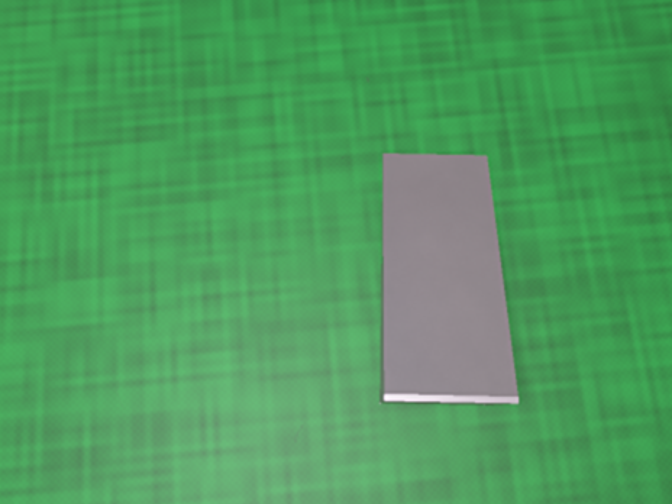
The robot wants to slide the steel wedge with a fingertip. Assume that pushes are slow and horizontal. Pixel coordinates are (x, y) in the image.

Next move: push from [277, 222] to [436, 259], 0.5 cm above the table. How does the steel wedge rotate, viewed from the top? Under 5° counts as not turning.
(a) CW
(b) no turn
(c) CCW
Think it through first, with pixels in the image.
In the image, it goes mostly right.
The center of mass is at [439, 305]. Projected to the push's height, it's at [436, 309].
The push's line passes above the center of mass.
Pushing right, above the center of mass, turns it clockwise.
Answer: a
